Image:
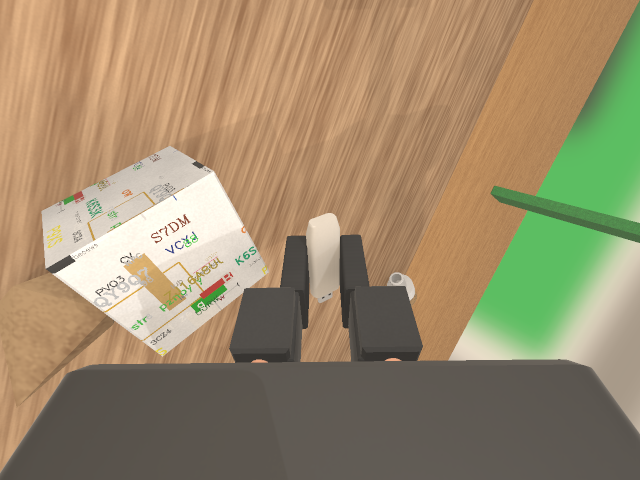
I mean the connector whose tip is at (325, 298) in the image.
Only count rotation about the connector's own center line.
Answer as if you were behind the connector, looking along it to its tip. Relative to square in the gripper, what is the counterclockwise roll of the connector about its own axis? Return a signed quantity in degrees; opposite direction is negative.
31
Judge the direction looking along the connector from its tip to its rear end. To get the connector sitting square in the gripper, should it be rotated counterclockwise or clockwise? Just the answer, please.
counterclockwise
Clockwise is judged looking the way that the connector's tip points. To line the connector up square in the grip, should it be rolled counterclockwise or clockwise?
clockwise
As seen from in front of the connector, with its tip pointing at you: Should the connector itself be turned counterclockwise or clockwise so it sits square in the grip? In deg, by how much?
31 degrees counterclockwise
